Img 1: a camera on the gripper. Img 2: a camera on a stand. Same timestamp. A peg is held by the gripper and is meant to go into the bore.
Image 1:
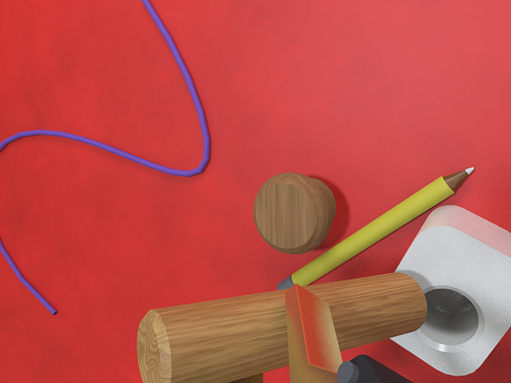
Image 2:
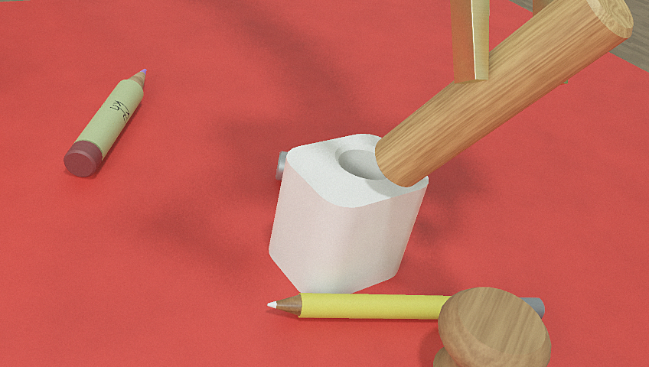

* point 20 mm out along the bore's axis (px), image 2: [377, 120]
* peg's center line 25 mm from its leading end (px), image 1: [358, 311]
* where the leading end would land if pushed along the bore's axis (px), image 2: [388, 182]
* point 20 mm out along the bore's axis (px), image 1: [441, 341]
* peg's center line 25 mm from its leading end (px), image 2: [436, 133]
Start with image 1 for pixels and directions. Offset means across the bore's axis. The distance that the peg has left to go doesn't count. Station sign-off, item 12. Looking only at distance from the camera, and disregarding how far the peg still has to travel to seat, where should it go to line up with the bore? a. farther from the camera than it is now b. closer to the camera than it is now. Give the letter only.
a
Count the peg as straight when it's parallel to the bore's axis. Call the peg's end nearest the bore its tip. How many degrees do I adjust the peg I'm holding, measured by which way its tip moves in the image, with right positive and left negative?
-31°
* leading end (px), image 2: [394, 164]
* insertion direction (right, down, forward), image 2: [-0.19, 0.80, 0.56]
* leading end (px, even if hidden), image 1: [404, 301]
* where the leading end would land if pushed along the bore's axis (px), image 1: [408, 293]
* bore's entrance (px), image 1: [445, 319]
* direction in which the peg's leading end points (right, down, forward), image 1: [0.84, 0.00, 0.54]
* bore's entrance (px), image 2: [366, 160]
